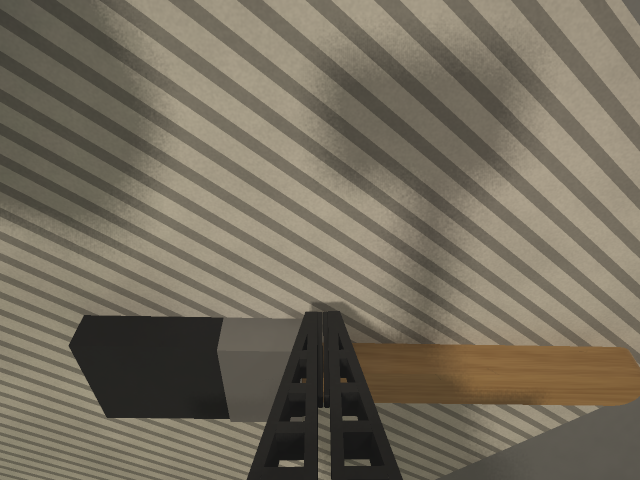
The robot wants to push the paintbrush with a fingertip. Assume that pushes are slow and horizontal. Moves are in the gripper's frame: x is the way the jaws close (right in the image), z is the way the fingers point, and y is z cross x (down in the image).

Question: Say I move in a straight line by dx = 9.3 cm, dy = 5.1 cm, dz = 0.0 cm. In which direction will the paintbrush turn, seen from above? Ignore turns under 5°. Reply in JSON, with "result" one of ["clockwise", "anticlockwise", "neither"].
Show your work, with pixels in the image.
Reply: The push goes from [322, 317] to [574, 403].
In the image, it goes mostly right.
The center of mass is at [316, 373].
The push's line passes above the center of mass.
Pushing right, above the center of mass, turns it clockwise.
Answer: {"result": "clockwise"}

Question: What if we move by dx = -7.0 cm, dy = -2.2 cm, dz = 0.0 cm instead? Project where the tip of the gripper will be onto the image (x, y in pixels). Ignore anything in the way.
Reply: [63, 267]

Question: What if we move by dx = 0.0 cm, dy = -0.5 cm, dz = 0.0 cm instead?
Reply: [322, 306]

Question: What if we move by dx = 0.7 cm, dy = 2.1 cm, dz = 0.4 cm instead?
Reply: [344, 349]

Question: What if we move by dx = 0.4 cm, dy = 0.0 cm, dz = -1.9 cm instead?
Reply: [337, 372]
